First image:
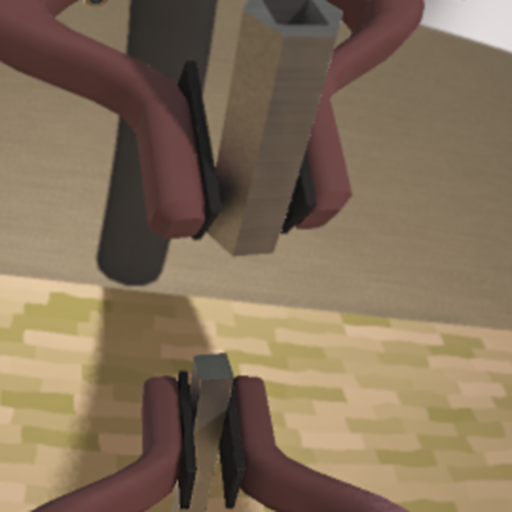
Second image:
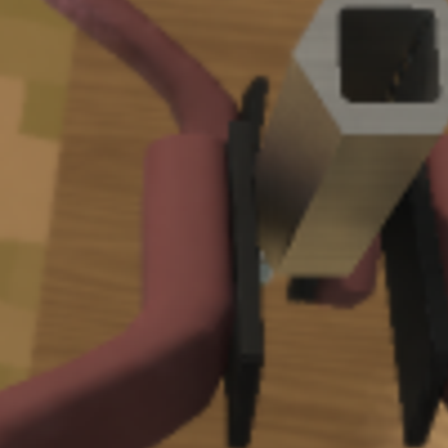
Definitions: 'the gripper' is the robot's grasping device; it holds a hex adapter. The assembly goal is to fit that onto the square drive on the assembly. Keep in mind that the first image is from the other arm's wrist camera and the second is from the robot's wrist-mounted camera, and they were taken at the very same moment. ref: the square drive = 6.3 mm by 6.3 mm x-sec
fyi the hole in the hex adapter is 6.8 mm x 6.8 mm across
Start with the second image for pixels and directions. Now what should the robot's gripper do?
Swing the hex adapter's rear end 13° down in the image, pivoting on its leading end. Shift the hex adapter 1.5 mm right. Then slide it straight on.
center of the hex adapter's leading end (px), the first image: [243, 228]
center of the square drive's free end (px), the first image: [213, 366]
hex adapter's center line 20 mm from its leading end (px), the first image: [268, 129]
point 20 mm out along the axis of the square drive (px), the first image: [226, 280]
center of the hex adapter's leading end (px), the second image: [310, 213]
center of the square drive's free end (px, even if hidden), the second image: [287, 228]
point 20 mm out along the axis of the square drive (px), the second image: [312, 221]
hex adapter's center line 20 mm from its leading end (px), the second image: [346, 142]
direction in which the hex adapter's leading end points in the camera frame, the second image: [0.04, 0.46, 0.88]
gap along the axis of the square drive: 30.4 mm
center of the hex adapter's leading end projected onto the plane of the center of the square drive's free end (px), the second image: [272, 226]
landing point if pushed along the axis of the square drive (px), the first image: [222, 366]
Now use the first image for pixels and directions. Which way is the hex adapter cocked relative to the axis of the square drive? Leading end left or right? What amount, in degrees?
left, 4°
